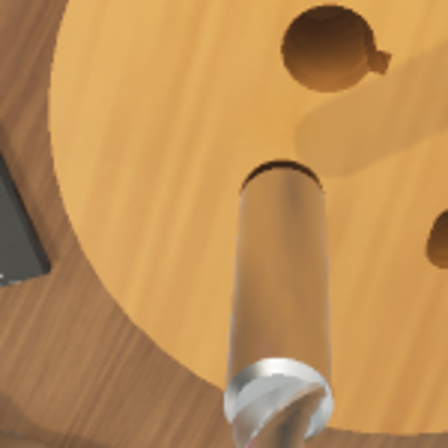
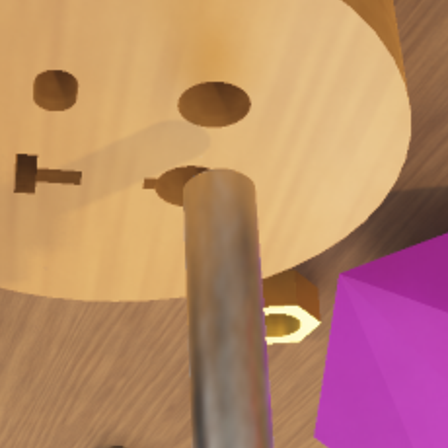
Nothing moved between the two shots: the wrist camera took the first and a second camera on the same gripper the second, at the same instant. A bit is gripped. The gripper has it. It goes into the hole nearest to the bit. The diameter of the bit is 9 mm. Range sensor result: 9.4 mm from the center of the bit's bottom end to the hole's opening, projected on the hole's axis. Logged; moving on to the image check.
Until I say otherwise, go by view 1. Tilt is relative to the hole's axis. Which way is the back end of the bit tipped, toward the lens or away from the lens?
Toward the lens
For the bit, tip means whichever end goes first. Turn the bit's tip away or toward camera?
toward
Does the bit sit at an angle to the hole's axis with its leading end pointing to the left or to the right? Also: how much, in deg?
Right, 1°
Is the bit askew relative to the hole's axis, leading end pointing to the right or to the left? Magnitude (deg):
Right, 1°
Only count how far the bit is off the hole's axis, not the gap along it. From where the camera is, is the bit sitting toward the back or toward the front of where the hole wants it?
front
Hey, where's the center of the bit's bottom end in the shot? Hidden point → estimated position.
(282, 204)
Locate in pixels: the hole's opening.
(281, 197)
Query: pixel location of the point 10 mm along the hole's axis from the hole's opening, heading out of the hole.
(283, 241)
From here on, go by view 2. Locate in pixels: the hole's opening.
(214, 105)
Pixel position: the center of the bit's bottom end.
(219, 184)
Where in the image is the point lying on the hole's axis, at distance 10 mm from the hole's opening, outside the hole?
(215, 169)
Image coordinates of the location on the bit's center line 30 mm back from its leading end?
(231, 411)
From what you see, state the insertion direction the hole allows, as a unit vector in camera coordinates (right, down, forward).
[-0.04, -0.90, 0.44]
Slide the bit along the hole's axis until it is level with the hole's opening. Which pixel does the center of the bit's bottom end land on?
(217, 125)
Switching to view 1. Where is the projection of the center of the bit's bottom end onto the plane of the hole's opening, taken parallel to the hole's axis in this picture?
(281, 163)
